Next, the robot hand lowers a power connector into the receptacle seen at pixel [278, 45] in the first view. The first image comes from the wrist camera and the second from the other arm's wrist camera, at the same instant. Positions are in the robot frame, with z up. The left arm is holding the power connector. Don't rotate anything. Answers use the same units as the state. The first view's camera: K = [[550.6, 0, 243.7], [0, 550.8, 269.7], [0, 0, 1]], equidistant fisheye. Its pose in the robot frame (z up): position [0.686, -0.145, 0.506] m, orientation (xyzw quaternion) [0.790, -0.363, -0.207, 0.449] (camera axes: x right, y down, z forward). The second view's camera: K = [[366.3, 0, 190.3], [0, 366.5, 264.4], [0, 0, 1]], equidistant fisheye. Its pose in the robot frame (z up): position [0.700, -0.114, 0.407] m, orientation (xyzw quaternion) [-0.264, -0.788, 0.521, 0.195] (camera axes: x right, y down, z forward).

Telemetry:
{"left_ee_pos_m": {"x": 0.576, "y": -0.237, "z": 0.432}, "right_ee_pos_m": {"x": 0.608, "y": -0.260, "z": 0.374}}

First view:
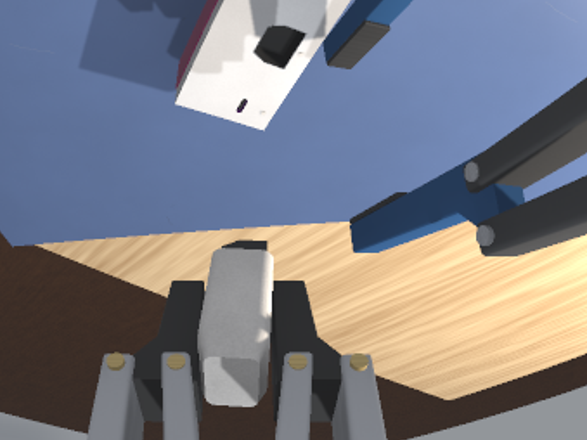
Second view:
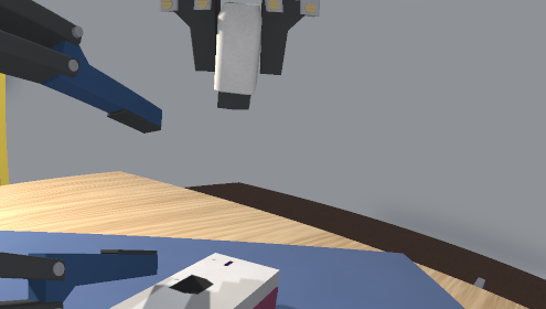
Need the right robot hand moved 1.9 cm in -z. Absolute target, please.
{"x": 0.608, "y": -0.260, "z": 0.355}
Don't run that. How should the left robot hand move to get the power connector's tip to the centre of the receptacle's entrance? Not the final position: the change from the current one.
{"x": 0.024, "y": 0.004, "z": -0.086}
